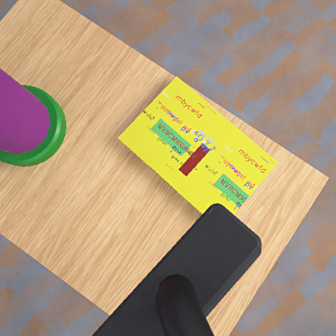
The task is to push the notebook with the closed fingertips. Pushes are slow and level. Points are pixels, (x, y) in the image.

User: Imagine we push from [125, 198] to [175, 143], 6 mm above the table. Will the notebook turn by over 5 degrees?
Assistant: Yes
